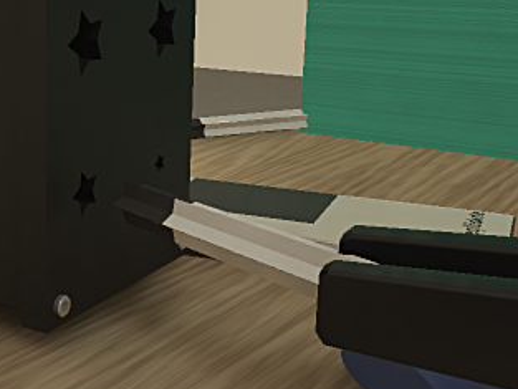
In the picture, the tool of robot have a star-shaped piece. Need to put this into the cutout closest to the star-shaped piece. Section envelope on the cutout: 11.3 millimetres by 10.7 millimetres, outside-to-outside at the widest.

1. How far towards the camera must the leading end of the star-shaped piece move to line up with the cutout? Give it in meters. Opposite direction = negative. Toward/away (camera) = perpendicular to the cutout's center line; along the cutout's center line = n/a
0.0012

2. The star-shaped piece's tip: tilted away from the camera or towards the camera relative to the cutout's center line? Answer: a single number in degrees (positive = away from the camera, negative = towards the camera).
21.6

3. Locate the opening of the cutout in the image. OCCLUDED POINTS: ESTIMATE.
[85, 192]

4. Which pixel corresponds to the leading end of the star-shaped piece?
[130, 200]

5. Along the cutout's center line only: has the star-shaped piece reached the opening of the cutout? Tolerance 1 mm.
No

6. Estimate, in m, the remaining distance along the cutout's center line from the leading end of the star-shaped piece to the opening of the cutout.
0.0119 m
